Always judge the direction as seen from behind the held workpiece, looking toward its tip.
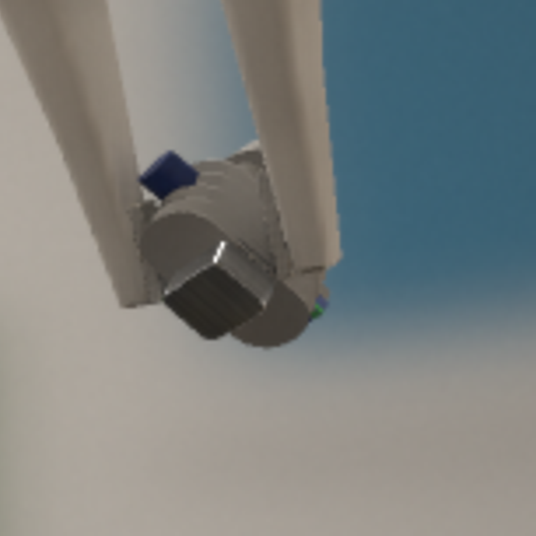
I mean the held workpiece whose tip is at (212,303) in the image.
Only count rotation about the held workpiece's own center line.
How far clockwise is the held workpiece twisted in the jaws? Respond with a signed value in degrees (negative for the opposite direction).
26
